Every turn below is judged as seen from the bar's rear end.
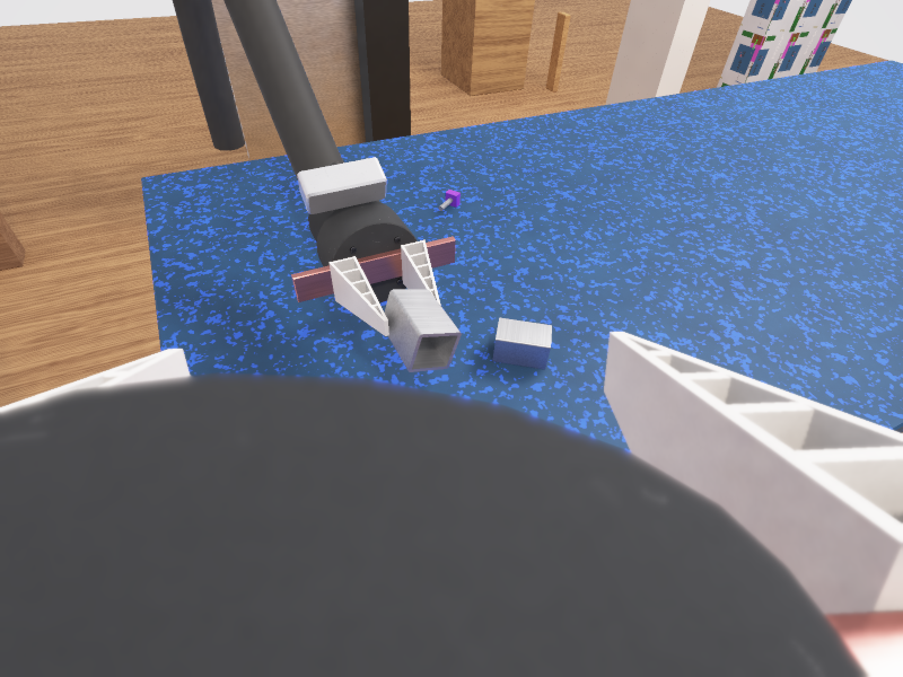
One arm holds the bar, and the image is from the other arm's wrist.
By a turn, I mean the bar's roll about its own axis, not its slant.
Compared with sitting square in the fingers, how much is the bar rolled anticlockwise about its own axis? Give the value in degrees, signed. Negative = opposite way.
+17
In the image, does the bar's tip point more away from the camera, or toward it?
Toward
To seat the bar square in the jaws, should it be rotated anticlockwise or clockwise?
Clockwise
